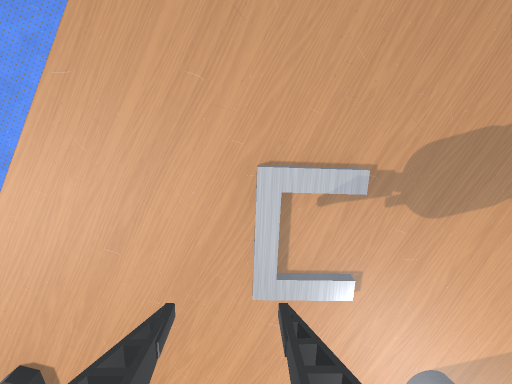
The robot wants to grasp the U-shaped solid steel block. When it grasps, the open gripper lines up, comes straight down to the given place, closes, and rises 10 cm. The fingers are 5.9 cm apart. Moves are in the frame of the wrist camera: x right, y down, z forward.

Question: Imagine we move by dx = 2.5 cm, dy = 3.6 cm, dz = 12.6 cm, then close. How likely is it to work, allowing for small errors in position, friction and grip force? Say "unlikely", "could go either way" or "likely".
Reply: unlikely
